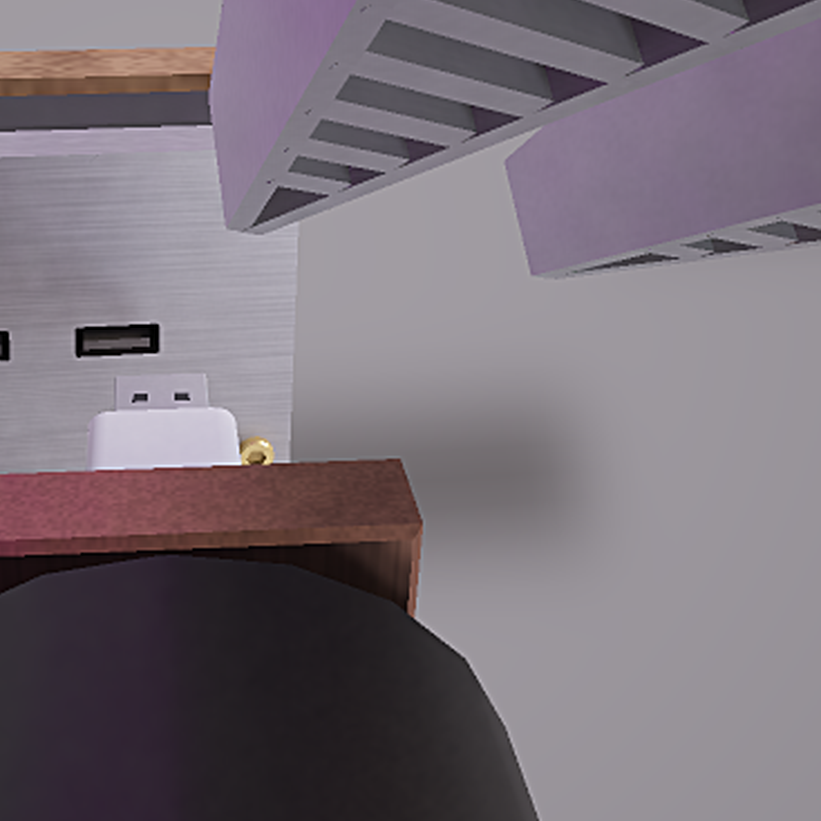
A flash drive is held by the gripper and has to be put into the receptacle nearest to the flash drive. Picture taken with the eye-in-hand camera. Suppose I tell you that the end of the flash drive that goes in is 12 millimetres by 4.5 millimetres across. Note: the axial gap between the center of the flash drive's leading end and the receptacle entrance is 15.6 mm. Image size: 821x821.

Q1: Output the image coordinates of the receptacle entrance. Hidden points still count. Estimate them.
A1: (117, 340)
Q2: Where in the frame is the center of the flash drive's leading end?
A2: (160, 388)
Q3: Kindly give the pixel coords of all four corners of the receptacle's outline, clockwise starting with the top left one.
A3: (74, 327), (159, 323), (159, 353), (75, 357)
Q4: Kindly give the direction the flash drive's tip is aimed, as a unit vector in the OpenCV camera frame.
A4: [-0.03, -0.44, 0.90]
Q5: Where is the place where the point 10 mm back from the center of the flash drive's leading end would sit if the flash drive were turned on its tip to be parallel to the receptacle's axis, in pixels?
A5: (169, 425)
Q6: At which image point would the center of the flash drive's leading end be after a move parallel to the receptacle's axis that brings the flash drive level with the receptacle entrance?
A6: (149, 338)
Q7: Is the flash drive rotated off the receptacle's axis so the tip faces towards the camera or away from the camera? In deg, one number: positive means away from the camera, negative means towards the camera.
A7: -4
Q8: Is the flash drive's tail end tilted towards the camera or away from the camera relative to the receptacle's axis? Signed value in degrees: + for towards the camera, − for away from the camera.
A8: -4
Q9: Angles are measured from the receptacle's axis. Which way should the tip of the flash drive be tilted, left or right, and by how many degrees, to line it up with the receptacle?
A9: Left, 6 degrees
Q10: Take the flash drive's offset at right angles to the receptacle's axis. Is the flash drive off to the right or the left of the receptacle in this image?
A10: The right
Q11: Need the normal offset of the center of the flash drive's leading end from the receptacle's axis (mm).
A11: 4.6
